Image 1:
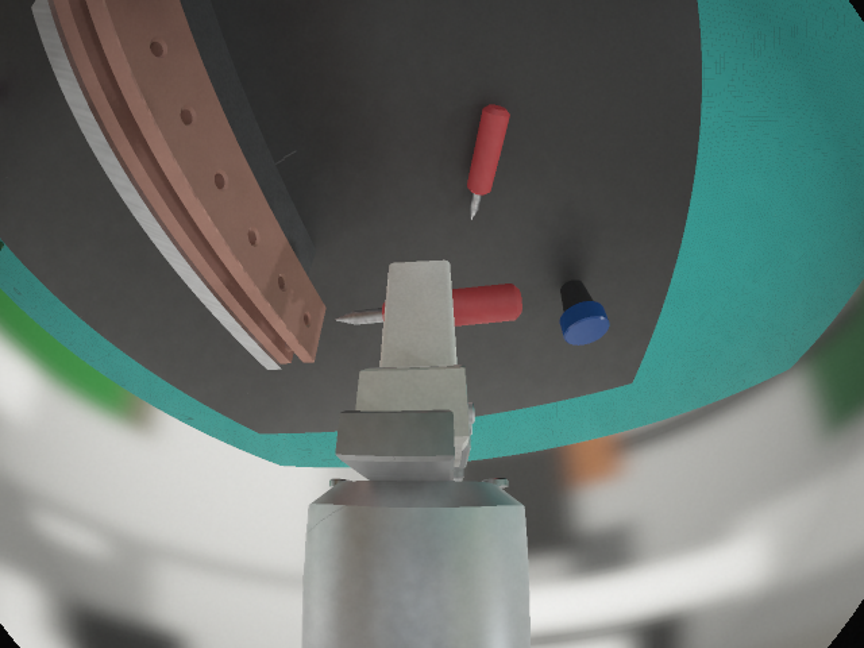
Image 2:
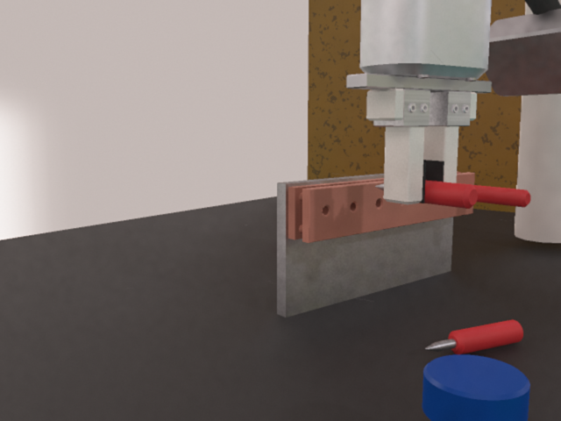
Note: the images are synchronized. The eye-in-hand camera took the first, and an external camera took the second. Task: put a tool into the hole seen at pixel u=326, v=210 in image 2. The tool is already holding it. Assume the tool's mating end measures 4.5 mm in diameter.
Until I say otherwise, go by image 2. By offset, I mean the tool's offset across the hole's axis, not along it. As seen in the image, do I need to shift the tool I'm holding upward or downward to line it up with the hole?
downward
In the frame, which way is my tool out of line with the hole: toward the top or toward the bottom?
top
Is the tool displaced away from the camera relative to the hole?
Yes
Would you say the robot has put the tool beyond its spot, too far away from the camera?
Yes
